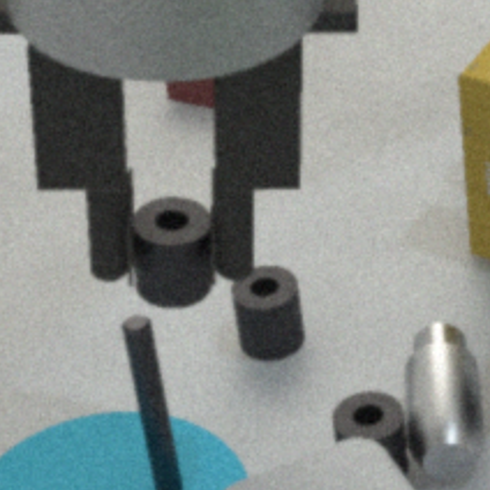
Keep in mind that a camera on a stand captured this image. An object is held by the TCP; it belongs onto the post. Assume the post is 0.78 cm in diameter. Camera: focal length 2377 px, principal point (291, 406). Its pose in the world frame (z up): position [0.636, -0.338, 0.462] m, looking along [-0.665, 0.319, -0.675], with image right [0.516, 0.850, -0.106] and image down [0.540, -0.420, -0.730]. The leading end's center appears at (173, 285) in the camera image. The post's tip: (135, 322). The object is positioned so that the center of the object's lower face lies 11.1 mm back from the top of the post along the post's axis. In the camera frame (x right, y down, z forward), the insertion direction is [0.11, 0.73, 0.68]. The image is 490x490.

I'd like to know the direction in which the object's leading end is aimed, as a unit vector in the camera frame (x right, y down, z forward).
[-0.01, 0.74, 0.67]
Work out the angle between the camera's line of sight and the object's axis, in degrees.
51
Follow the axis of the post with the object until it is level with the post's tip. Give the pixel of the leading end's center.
(179, 318)
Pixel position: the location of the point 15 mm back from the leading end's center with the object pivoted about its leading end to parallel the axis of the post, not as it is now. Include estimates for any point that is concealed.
(165, 239)
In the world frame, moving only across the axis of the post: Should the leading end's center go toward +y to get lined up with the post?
no
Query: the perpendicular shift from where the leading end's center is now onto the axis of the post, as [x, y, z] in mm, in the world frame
[-5.8, -9.8, 0.0]
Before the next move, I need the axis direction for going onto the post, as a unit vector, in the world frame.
[0.00, 0.00, -1.00]
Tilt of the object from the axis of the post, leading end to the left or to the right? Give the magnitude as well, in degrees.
7 deg left
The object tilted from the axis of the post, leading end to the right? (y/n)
no
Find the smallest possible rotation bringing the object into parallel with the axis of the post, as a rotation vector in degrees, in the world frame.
[6, -3, 0]
